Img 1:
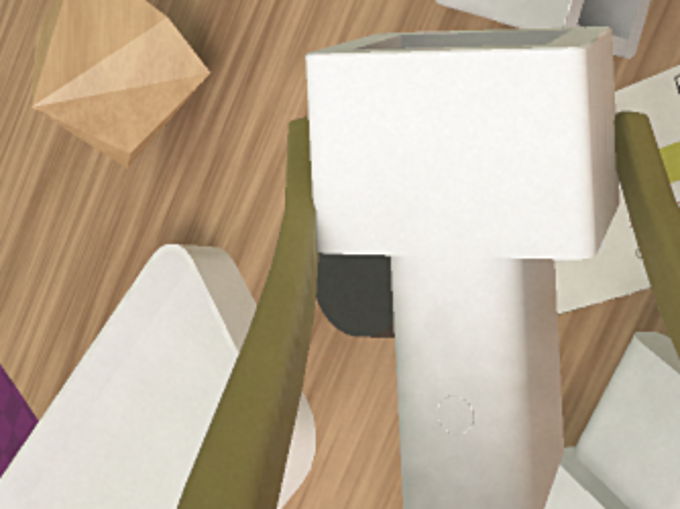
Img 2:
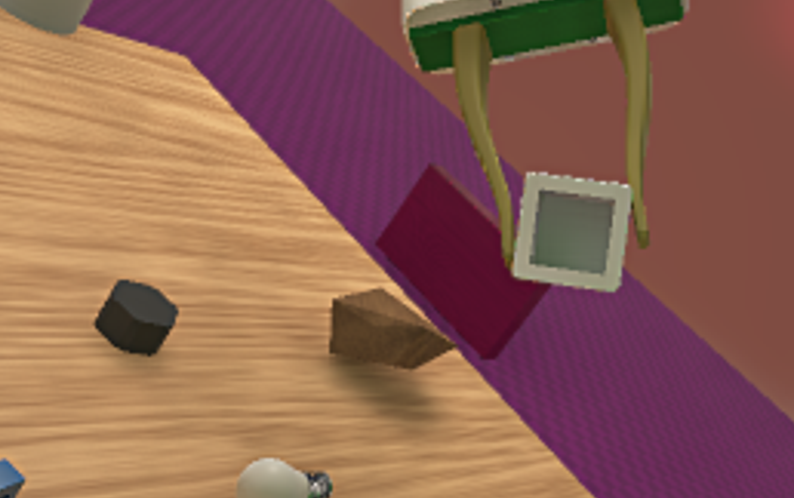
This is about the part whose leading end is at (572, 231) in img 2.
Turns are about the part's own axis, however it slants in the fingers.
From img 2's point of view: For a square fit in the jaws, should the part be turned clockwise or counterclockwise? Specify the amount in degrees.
Counterclockwise, 18°

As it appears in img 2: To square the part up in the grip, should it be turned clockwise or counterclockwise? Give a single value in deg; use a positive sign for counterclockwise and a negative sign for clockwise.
18

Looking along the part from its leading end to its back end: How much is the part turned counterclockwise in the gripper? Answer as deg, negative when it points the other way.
-18

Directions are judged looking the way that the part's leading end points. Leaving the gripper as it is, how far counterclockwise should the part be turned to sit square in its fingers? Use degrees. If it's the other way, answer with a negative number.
-18
